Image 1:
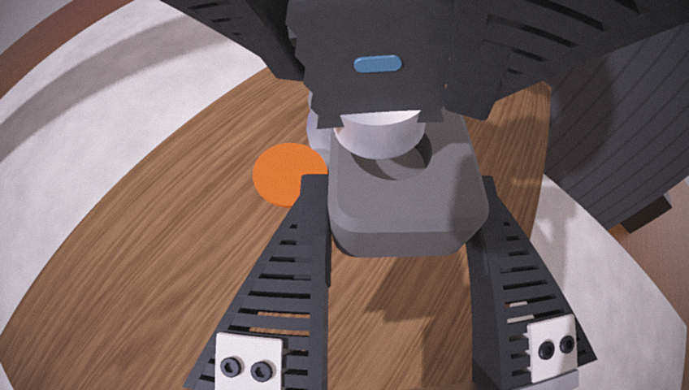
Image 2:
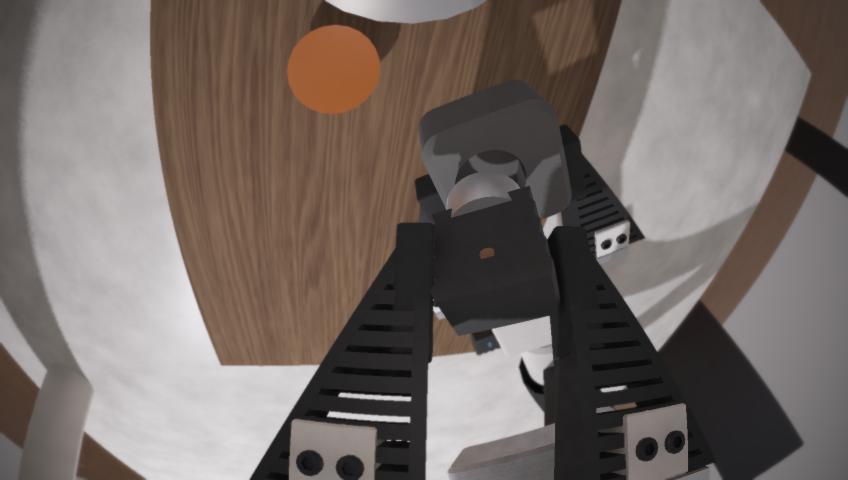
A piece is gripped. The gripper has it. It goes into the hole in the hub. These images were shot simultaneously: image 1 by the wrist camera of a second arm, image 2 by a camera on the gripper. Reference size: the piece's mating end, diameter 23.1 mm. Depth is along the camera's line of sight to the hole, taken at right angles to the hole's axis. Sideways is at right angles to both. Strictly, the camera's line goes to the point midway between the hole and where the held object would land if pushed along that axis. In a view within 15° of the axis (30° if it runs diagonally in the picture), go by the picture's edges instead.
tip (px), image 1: (379, 125)
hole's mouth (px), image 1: (391, 145)
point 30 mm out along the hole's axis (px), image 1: (406, 53)
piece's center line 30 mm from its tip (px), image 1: (373, 17)
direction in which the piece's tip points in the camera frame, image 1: [0.12, 0.48, 0.87]
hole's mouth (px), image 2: (491, 182)
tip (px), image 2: (484, 202)
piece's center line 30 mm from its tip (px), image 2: (496, 280)
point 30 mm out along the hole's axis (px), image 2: (516, 247)
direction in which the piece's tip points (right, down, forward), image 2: [0.02, -0.71, 0.70]
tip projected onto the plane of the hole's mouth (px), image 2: (479, 187)
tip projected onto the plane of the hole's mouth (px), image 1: (377, 145)
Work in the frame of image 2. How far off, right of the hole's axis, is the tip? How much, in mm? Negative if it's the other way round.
-4.0
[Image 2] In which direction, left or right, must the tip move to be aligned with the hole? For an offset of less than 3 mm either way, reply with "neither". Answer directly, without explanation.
right
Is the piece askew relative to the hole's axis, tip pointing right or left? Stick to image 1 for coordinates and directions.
right
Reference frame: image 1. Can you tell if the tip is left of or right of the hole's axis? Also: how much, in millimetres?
left, 3.9 mm
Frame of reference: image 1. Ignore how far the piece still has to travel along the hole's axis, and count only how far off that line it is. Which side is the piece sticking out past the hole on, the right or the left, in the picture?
left
